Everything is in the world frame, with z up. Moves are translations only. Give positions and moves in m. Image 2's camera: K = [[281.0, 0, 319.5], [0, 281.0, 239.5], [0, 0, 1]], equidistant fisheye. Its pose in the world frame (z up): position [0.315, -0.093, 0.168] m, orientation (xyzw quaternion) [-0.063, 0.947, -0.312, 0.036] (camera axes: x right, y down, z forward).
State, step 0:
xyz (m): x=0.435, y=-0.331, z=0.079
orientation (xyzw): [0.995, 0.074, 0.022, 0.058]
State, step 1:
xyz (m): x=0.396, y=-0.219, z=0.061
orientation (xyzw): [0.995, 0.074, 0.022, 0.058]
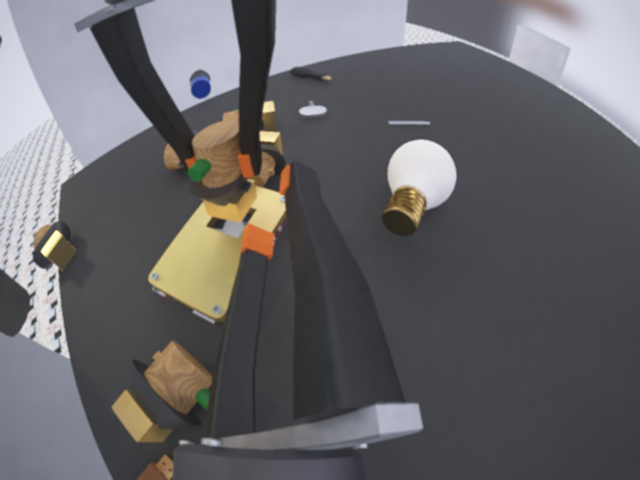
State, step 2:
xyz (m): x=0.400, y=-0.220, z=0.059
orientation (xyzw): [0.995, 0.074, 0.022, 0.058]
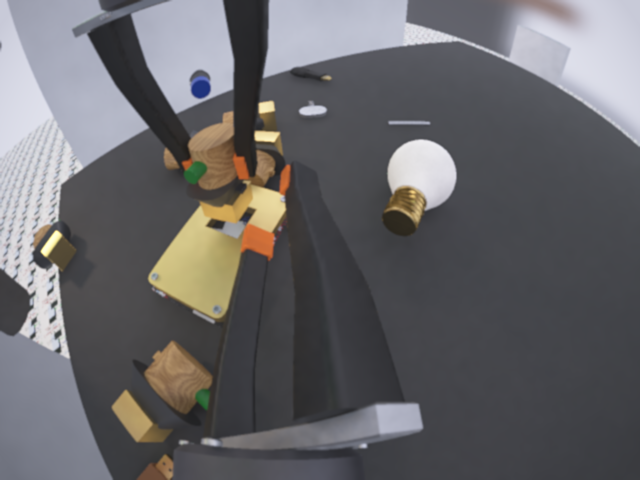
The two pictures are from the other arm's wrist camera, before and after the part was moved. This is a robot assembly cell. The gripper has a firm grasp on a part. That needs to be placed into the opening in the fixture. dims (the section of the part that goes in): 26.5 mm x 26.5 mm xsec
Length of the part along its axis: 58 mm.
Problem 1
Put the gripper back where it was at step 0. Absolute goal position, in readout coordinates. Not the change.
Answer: x=0.435, y=-0.331, z=0.079
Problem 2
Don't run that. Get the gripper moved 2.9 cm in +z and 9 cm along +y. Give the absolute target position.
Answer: x=0.400, y=-0.130, z=0.088
